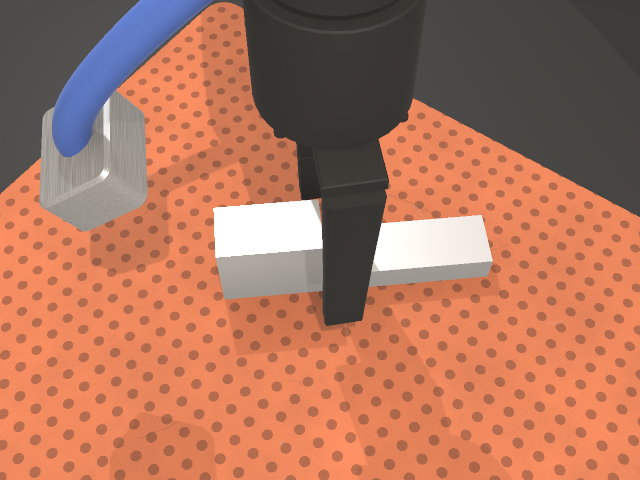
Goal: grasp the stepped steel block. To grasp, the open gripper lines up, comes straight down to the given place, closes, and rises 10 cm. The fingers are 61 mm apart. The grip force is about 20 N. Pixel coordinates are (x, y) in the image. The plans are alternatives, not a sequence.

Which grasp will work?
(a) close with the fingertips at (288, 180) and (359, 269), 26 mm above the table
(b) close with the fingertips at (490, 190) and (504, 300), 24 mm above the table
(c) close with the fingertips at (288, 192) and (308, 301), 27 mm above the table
(c)

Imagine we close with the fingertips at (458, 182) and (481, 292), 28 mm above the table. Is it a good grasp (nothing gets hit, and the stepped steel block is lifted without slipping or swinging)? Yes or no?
No

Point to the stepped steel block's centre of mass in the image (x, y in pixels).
(322, 251)

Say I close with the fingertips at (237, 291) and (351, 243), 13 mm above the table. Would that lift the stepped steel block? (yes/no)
no
